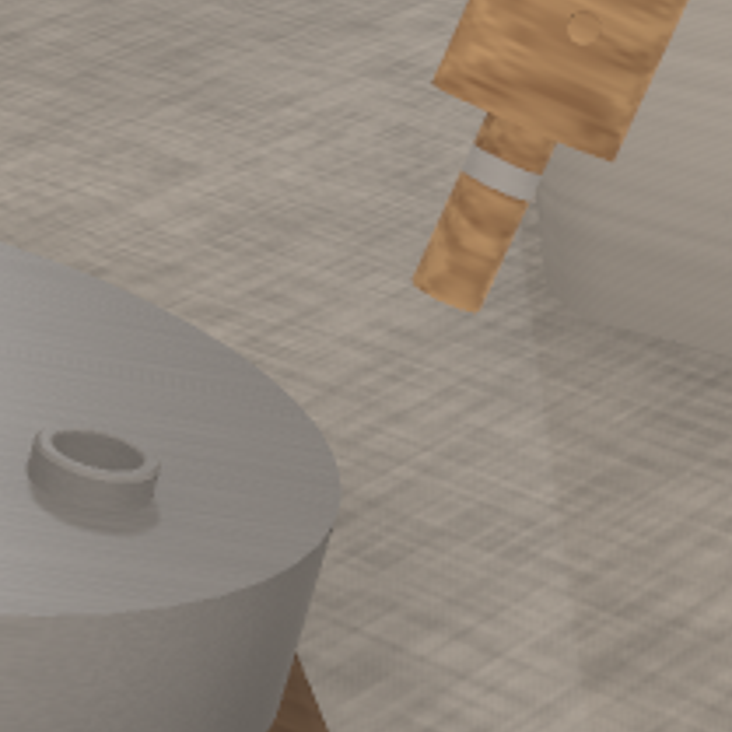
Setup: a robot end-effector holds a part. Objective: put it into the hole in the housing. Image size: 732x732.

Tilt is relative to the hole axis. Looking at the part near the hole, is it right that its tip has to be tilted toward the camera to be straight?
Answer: No
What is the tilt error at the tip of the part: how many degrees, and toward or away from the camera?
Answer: 7.8° toward the camera
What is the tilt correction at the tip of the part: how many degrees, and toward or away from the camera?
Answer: 7.8° away from the camera
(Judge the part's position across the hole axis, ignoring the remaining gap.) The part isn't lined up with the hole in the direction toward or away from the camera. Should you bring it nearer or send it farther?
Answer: Nearer
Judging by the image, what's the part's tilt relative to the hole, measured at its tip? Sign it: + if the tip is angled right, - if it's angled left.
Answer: -7.6°
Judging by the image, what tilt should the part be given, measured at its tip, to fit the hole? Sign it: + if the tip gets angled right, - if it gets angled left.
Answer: 7.6°
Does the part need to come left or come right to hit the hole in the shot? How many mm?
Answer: Left, 26.2 mm
